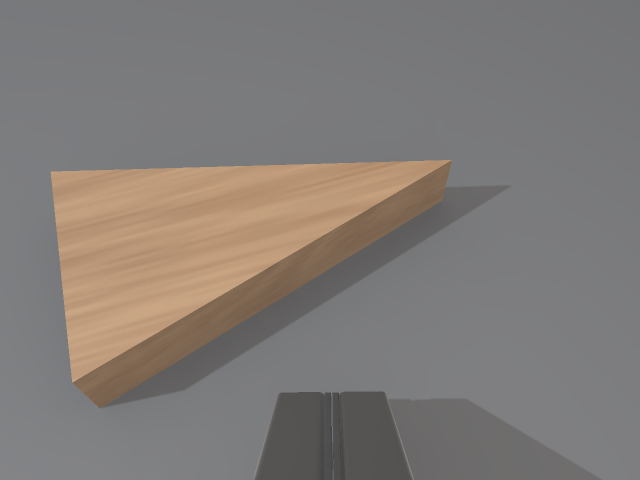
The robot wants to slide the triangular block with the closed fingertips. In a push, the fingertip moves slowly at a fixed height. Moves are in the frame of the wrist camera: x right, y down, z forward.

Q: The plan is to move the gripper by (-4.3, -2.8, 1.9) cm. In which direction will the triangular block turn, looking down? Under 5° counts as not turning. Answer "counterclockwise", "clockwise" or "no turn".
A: clockwise
